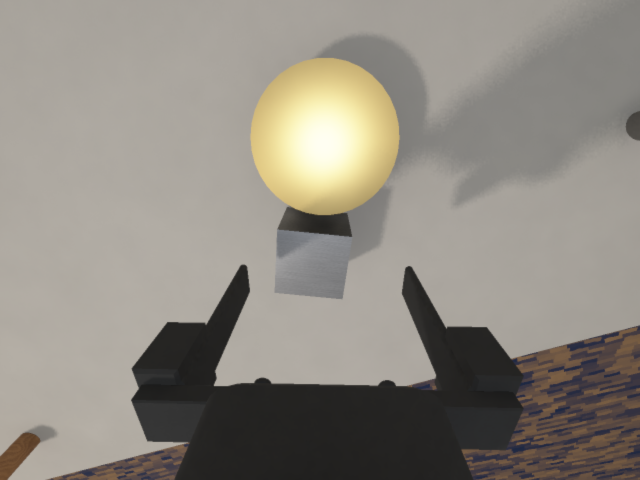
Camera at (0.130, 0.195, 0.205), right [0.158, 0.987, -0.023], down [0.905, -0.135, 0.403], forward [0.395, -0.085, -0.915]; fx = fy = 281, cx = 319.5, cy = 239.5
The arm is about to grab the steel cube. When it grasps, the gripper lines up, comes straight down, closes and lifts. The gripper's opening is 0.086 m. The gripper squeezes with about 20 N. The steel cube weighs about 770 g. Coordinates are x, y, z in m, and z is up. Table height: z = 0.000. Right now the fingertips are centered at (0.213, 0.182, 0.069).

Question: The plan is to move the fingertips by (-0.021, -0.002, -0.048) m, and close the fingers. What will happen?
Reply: It's held firmly, and lifts cleanly.

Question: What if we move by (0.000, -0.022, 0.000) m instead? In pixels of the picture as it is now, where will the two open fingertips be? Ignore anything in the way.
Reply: (211, 283) and (363, 285)

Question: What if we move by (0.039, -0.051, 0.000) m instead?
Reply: (188, 340) and (323, 343)
